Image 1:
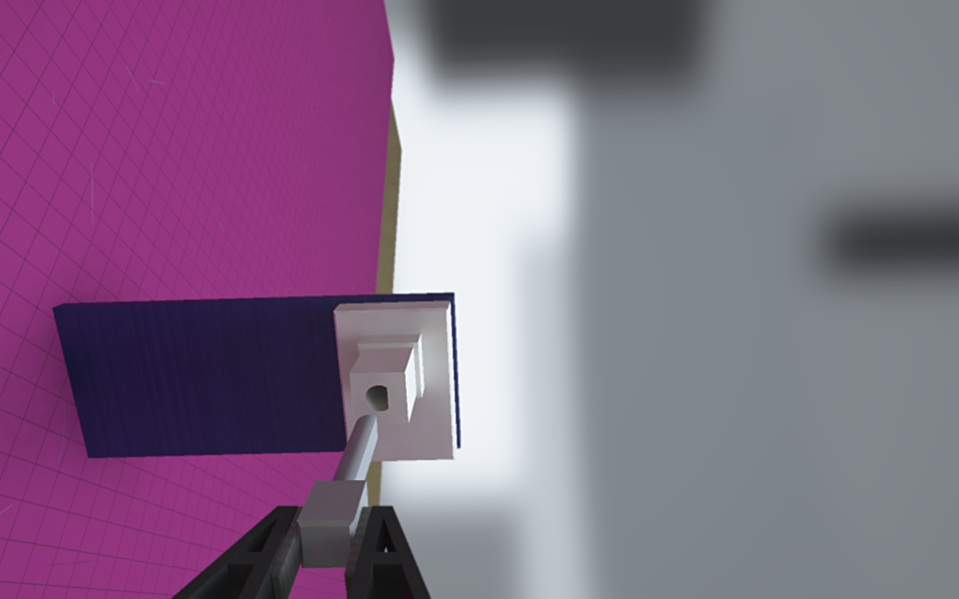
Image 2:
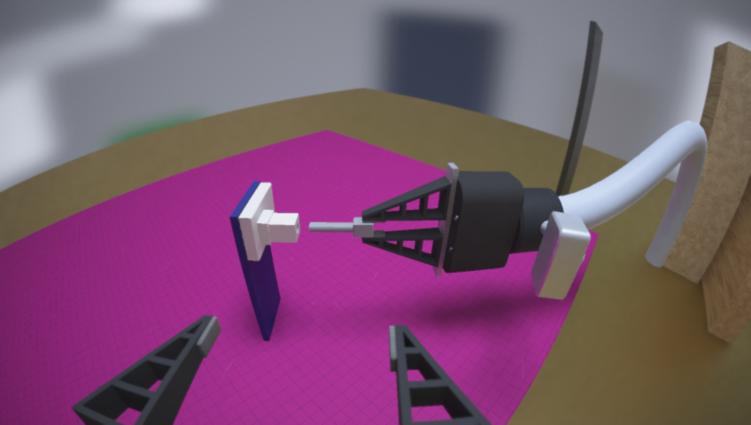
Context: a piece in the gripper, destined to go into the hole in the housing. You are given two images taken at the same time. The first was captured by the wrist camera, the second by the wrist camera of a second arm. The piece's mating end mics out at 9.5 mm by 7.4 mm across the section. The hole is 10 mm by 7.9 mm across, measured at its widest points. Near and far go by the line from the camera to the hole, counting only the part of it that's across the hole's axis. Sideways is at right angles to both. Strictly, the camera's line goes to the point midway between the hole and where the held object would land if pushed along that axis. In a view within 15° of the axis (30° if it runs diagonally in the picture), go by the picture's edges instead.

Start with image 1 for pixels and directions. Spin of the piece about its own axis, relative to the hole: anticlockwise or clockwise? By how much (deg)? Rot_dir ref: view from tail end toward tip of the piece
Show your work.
Across its tip, its midline runs from (357, 427) to (380, 427)
Matched to the hole, that would run from (357, 428) to (380, 427)
So it's rolled about 2° clockwise
=> clockwise, 2°
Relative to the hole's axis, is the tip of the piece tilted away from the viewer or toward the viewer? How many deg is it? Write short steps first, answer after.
Tip at (368, 427)
50 mm back along its center line: (334, 523)
If it were straight, that would be at (330, 525)
The difference has a component of 3.0 px toward the viewer
At about 3.44 px/mm, that's 3.0 / 3.44 = 0.9 mm
Its tail end leans asin(0.9 / 50) = 1° that way, so its tip points away from the viewer
=> away, 1°
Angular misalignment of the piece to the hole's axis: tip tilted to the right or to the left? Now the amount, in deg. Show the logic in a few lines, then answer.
Tip at (368, 427)
50 mm back along its center line: (334, 523)
If it were straight, that would be at (330, 525)
The difference has a component of 3.4 px to the right
At about 4.06 px/mm, that's 3.4 / 4.06 = 0.8 mm
Its tail end leans asin(0.8 / 50) = 1° that way, so its tip points to the left
=> left, 1°
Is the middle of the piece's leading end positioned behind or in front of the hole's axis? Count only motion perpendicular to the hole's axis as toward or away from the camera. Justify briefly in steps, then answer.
Image 1: tip at (368, 427), hole at (379, 398)
Image 2: tip at (309, 226), hole at (297, 228)
Let g be the gap along the axis, d the offset away from image 1's camera, and s the offset to the right in image 1
s ≈ 0.4 mm
In image 1 it looks 10.1 mm out along the axis: 0.46 g + 0.89 d = 10.1
In image 2 it looks 11.5 mm out along the axis: 0.98 g + 0.2 d - 0.03 s = 11.5
Solving: g = 10.5 mm, d = 5.9 mm
=> behind
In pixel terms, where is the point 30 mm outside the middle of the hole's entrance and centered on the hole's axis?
(361, 442)
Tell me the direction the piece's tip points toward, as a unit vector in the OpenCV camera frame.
[-0.02, -0.26, 0.97]
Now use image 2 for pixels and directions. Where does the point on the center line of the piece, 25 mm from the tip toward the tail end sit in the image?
(336, 227)
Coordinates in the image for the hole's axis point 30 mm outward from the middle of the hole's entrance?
(330, 228)
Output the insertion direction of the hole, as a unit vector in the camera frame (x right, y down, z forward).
[-1.00, -0.02, -0.04]
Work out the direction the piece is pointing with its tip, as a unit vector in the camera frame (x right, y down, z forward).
[-1.00, -0.01, -0.02]
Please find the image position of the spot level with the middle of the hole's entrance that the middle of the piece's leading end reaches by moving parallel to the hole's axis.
(298, 226)
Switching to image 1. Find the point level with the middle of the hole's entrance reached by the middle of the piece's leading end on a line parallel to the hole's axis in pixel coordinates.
(374, 413)
